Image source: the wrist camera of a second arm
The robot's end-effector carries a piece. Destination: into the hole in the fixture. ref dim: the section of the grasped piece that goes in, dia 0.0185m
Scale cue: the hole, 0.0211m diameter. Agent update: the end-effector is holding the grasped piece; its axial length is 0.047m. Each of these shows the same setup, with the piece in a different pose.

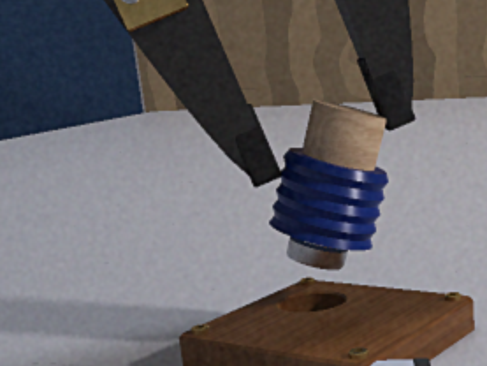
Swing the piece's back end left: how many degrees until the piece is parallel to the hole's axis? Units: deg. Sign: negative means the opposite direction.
18
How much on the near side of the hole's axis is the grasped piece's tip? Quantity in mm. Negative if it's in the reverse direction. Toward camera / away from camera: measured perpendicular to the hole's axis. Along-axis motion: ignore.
0.8
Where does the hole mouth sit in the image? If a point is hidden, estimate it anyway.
[312, 301]

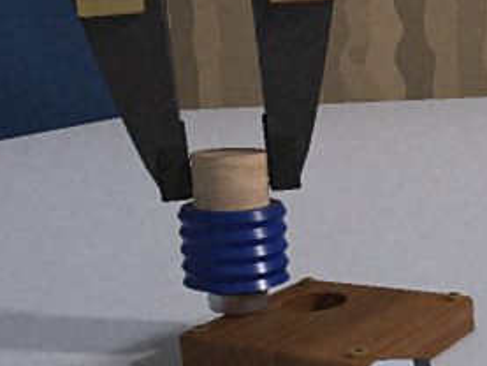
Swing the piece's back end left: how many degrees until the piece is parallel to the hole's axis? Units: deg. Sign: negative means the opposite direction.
3
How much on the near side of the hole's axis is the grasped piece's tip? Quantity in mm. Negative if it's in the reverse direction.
0.9
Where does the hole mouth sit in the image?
[312, 301]

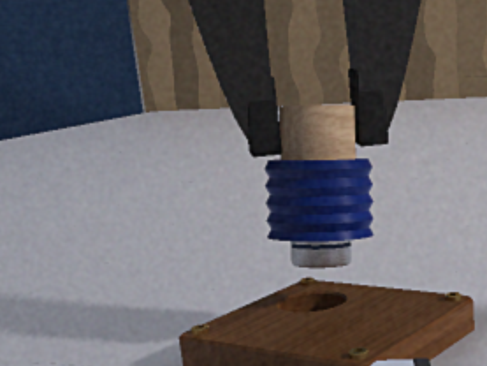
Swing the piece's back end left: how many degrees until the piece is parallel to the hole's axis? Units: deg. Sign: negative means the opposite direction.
4
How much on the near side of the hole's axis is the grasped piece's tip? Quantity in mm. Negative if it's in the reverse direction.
3.2
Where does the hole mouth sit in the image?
[312, 301]

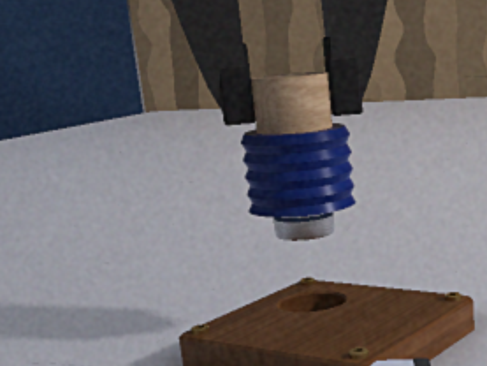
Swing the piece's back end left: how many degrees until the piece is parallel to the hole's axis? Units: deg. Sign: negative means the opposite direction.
0
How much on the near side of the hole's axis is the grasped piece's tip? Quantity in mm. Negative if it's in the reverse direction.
0.0
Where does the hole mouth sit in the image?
[312, 301]

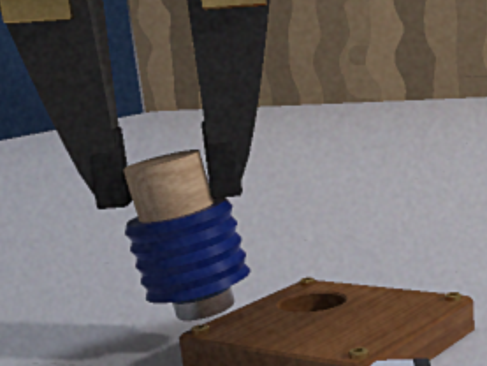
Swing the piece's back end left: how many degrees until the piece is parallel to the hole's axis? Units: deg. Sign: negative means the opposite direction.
-8
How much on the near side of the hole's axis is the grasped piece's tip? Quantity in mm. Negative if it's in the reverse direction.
0.9
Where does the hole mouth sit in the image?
[312, 301]

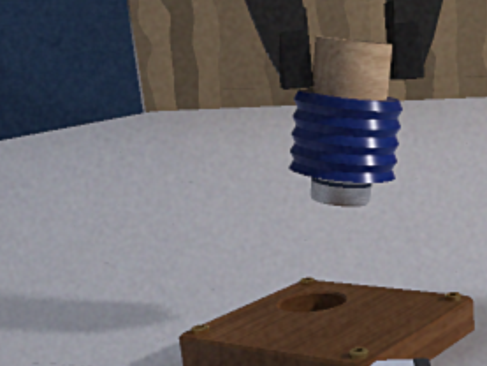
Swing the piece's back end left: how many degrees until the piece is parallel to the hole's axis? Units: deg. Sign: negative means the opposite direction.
10
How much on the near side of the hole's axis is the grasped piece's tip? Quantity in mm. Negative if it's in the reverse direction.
-1.6
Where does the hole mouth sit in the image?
[312, 301]

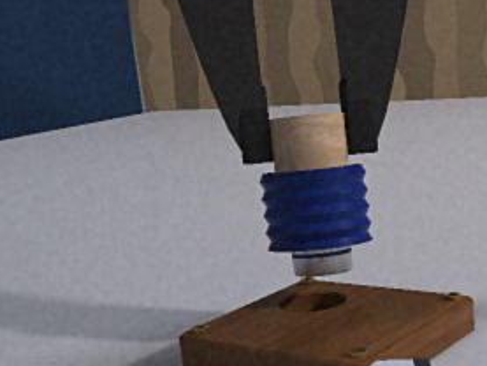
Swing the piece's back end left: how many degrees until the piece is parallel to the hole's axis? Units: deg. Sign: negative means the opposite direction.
-1
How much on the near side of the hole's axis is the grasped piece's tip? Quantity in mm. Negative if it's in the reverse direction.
2.1
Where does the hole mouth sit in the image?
[312, 301]
